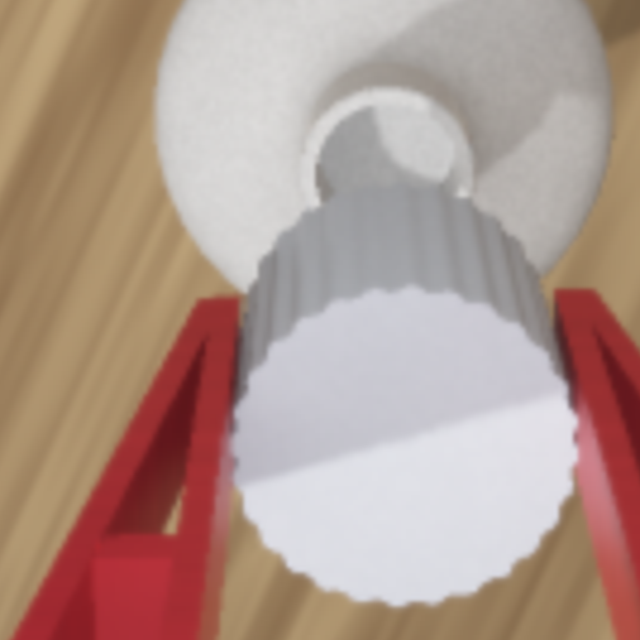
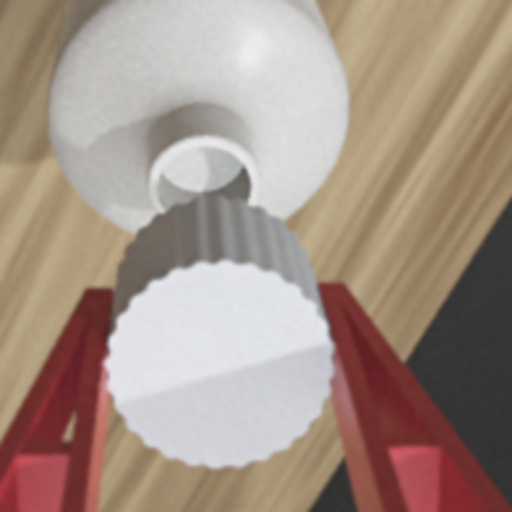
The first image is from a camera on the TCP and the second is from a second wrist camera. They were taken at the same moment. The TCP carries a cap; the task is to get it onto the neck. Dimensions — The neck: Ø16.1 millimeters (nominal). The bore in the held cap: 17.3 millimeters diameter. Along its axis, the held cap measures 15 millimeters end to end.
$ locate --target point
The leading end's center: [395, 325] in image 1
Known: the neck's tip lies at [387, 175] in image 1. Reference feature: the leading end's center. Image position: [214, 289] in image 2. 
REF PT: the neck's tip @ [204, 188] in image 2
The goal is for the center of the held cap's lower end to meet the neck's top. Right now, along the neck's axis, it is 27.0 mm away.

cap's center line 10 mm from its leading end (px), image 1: [401, 402]
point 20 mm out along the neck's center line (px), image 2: [212, 275]
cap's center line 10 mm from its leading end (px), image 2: [218, 337]
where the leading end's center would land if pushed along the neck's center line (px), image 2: [203, 167]
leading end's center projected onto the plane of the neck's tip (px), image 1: [389, 211]

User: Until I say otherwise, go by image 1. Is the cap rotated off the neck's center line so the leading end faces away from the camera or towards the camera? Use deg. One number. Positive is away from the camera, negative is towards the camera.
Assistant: -8

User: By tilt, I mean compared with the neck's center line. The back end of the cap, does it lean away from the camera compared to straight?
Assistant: Yes

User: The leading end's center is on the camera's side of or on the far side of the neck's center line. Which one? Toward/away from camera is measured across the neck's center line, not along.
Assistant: far side

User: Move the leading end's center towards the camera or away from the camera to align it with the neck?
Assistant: towards

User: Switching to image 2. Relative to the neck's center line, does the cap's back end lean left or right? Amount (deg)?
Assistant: 0°
